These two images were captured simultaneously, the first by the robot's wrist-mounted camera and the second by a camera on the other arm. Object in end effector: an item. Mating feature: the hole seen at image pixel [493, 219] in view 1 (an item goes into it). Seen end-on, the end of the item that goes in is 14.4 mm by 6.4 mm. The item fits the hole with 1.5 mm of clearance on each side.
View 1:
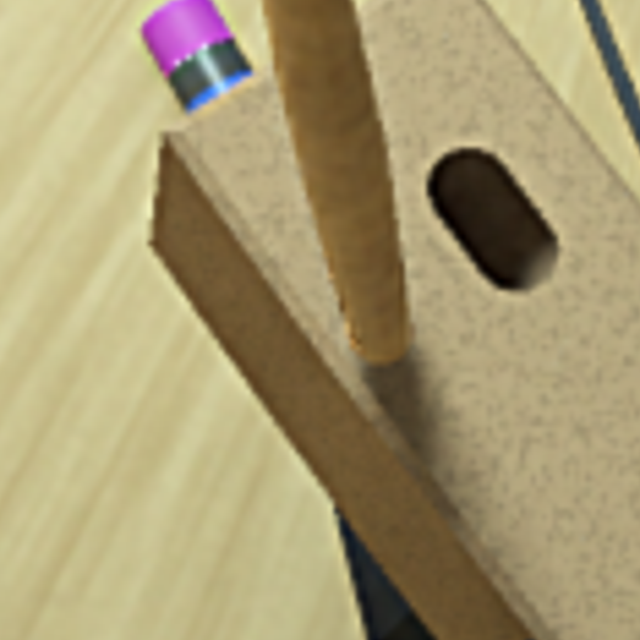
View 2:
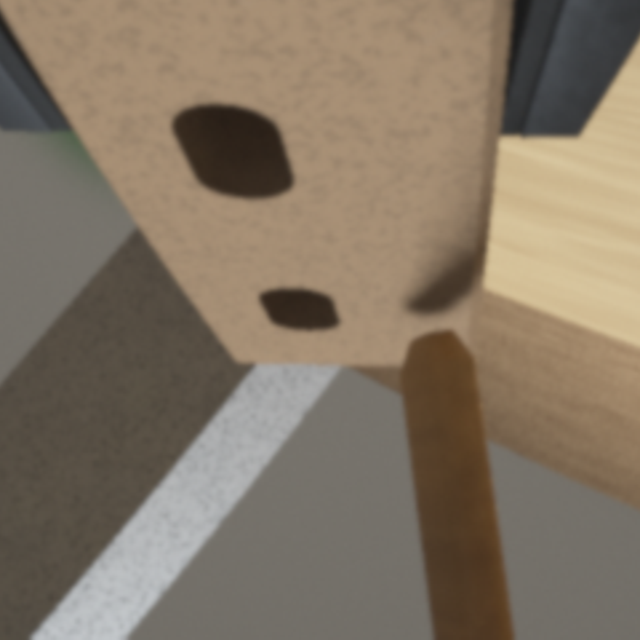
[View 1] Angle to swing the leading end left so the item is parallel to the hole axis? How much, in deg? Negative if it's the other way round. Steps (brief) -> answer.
Leading end at [372, 304]
50 mm back along its center line: [341, 159]
If it were straight, that would be at [462, 195]
The difference has a component of 119.5 px left
At about 12.99 px/mm, that's 119.5 / 12.99 = 9.2 mm
Its rear end leans asin(9.2 / 50) = 11° that way, so its leading end points right
=> 11
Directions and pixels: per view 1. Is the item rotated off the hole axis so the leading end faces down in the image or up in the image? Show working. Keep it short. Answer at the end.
Leading end at [372, 304]
50 mm back along its center line: [341, 159]
If it were straight, that would be at [462, 195]
The difference has a component of 32.1 px up in the image
At about 12.58 px/mm, that's 32.1 / 12.58 = 2.6 mm
Its rear end leans asin(2.6 / 50) = 3° that way, so its leading end points down in the image
=> down
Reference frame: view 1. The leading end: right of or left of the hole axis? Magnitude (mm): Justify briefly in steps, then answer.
Leading end at [372, 304], hole at [493, 219]
Gap along the axis ≈ 3.6 mm
Pushed straight in, it lands at [367, 309]
Its miss has a component of 125.1 px left
Scale that way ≈ 9.45 px/mm
Offset = 125.1 / 9.45 = 13.2 mm
=> left, 13.2 mm
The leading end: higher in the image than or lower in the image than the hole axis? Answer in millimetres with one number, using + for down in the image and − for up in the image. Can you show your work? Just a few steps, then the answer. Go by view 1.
Leading end at [372, 304], hole at [493, 219]
Gap along the axis ≈ 3.6 mm
Pushed straight in, it lands at [367, 309]
Its miss has a component of 95.3 px down in the image
Scale that way ≈ 9.22 px/mm
Offset = 95.3 / 9.22 = 10.3 mm
=> 10.3
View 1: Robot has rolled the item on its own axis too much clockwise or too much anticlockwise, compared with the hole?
clockwise
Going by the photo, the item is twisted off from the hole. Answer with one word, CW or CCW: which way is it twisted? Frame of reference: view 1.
CW
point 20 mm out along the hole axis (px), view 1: [534, 175]
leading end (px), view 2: [431, 336]
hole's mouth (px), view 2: [300, 311]
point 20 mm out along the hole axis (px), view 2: [293, 462]
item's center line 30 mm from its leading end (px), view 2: [463, 570]
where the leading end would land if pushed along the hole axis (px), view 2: [431, 309]
